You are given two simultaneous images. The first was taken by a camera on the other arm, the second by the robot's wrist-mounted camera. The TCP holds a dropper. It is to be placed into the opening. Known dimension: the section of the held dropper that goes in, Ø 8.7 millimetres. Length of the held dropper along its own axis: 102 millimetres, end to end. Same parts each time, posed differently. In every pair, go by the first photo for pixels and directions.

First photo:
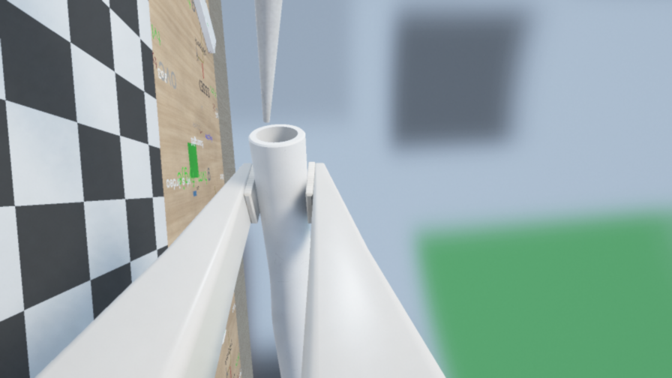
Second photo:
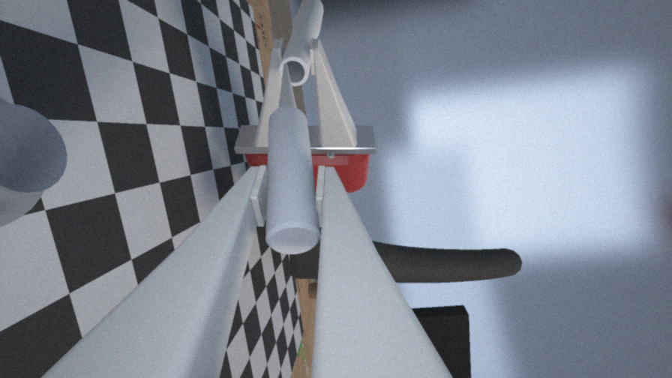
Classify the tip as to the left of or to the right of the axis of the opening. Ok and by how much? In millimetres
2.4 mm left

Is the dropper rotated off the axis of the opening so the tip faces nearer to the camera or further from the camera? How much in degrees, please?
7 deg further

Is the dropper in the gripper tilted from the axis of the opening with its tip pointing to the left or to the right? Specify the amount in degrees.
7 deg left

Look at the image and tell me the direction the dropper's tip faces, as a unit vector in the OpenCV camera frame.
[-0.14, 0.78, 0.61]

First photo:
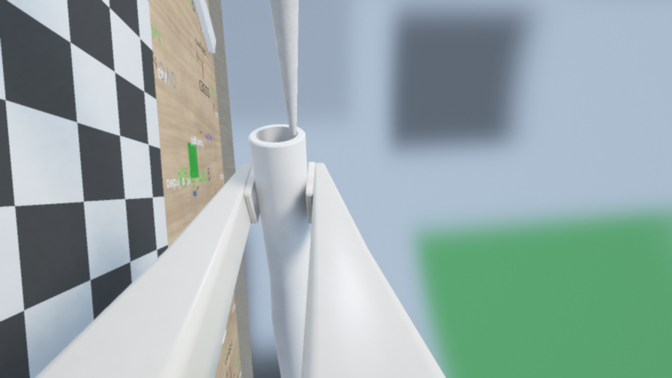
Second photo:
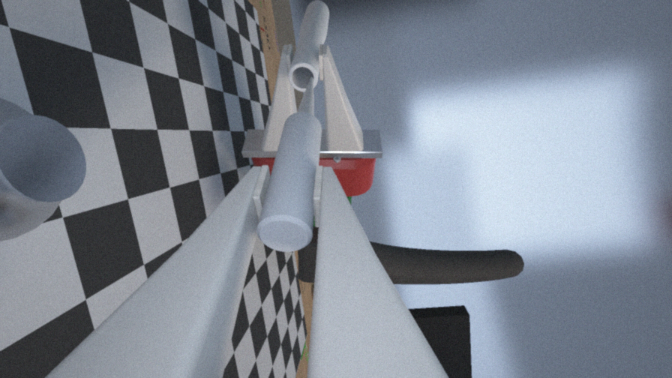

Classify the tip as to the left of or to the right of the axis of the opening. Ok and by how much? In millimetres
4.3 mm right

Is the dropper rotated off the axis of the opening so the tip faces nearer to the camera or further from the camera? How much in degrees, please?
0 deg

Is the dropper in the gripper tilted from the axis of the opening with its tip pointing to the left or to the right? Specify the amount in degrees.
0 deg

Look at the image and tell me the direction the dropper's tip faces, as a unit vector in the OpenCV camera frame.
[0.00, 0.84, 0.54]

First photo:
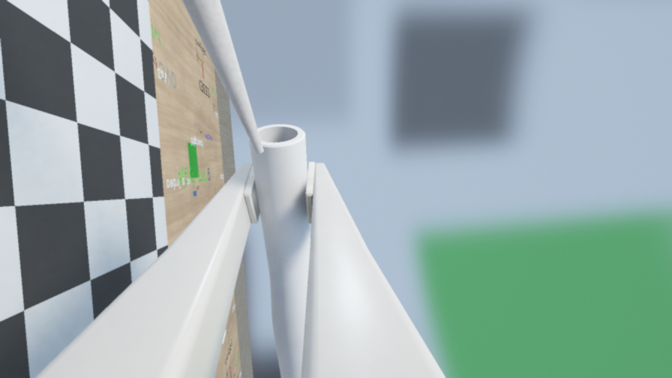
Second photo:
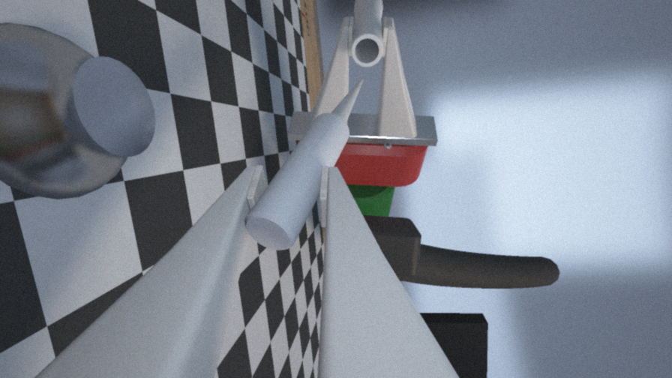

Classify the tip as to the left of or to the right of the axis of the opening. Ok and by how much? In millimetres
4.6 mm left

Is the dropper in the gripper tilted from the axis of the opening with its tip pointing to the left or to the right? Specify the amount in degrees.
12 deg right

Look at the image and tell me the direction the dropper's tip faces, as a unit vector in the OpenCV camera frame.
[0.22, 0.82, 0.54]

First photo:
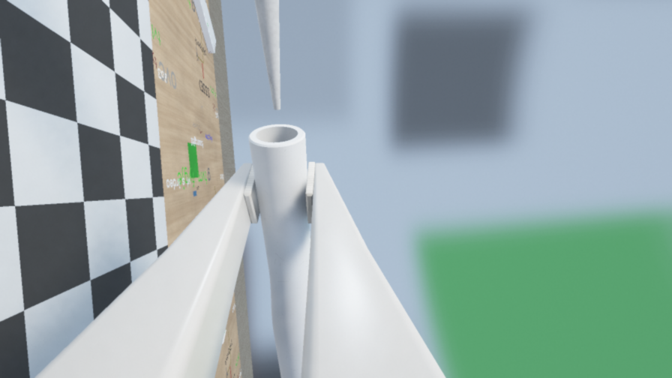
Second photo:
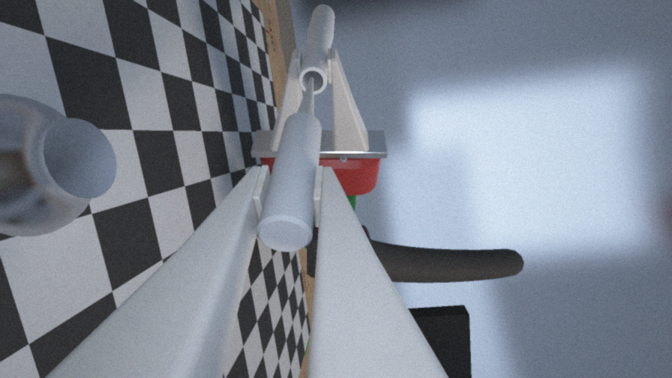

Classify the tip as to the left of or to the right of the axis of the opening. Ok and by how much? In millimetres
0.7 mm right

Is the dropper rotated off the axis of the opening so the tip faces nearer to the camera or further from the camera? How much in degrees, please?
0 deg

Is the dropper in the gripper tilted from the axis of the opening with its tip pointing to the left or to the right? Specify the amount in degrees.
0 deg

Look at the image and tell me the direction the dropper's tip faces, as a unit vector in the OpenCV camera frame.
[0.00, 0.84, 0.54]

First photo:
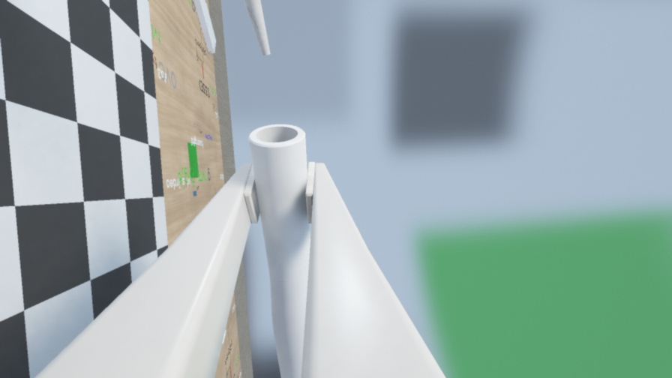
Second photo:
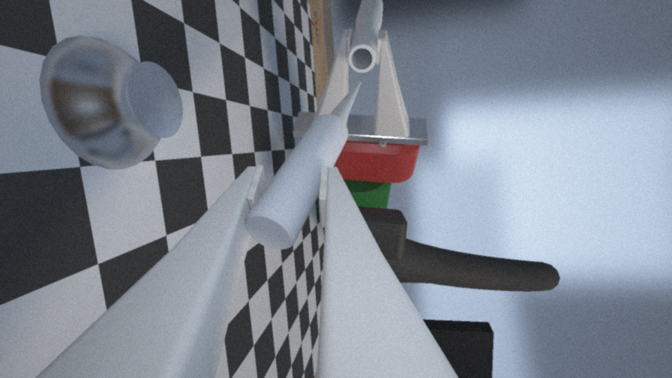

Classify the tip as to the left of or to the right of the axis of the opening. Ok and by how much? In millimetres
0.6 mm left

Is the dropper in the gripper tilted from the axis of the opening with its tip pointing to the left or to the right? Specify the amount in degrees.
9 deg right

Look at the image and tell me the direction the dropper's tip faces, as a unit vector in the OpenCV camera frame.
[0.17, 0.83, 0.54]
